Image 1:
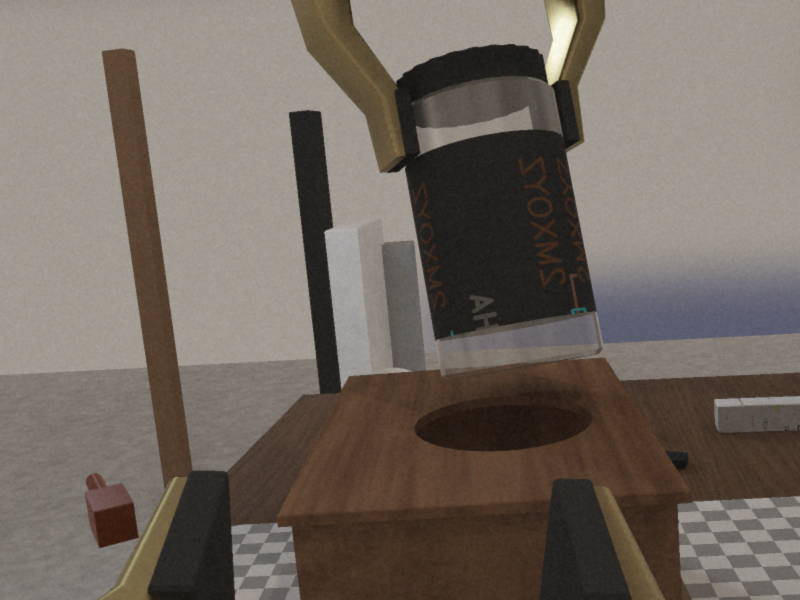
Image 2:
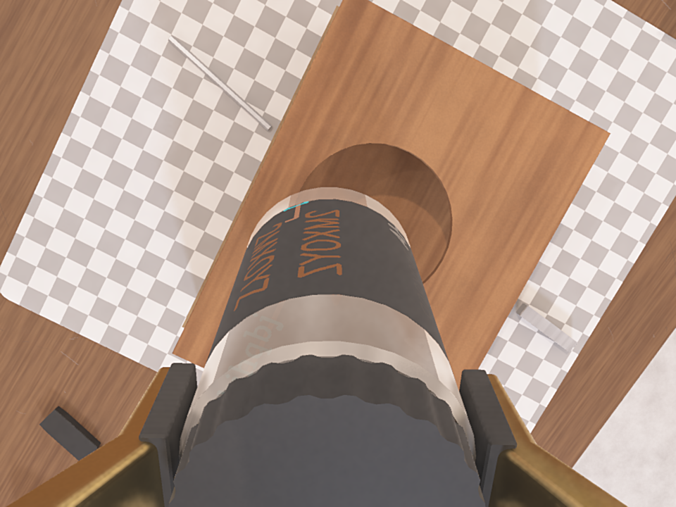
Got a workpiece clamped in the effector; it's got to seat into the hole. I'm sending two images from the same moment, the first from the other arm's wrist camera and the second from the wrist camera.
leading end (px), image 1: [522, 367]
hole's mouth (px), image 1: [502, 421]
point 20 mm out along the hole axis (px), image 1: [497, 367]
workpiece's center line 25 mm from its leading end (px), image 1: [510, 302]
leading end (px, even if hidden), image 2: [329, 265]
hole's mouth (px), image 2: [372, 224]
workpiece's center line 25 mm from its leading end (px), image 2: [328, 295]
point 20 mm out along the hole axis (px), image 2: [378, 229]
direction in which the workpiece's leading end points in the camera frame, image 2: [-0.01, -0.40, 0.92]
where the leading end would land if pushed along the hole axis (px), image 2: [328, 259]
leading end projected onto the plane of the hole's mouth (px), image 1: [525, 403]
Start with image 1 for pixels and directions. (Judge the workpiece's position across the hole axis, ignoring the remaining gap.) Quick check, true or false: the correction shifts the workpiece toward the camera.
True
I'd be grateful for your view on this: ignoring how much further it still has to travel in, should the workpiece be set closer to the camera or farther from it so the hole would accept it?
closer
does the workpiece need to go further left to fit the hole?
yes
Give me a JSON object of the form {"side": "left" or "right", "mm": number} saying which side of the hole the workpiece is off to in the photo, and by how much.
{"side": "right", "mm": 9}
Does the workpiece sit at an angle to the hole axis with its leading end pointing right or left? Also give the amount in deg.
right, 6°
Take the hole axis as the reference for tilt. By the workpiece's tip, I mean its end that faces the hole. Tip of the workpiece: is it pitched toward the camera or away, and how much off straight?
Toward, 14°
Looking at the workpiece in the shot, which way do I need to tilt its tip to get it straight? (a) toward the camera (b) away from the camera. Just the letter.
b
